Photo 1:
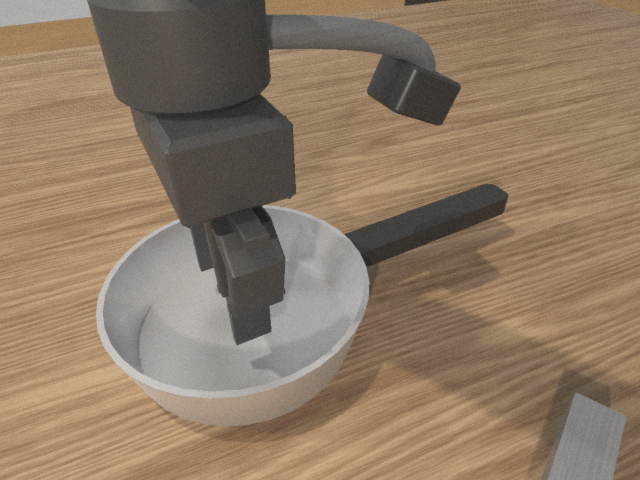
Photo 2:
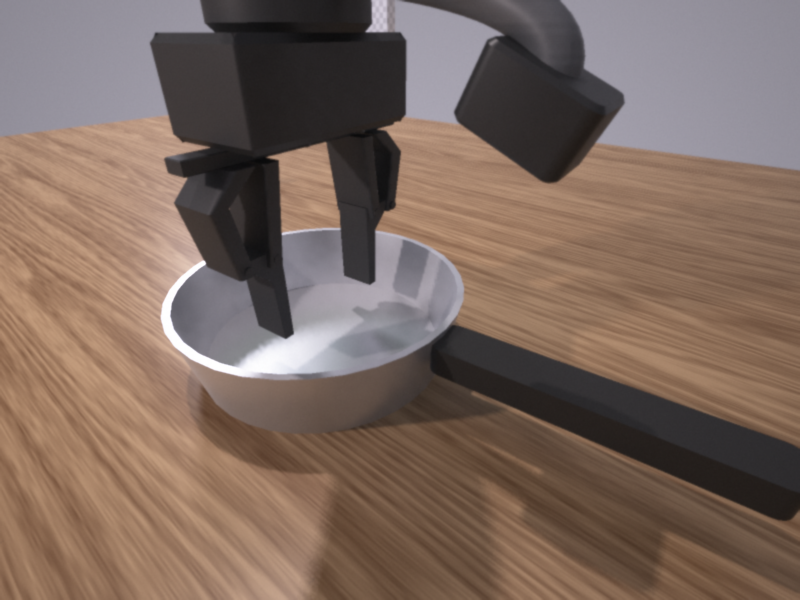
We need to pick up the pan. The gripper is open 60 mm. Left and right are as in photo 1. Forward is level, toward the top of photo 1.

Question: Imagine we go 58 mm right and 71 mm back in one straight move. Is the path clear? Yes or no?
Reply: No
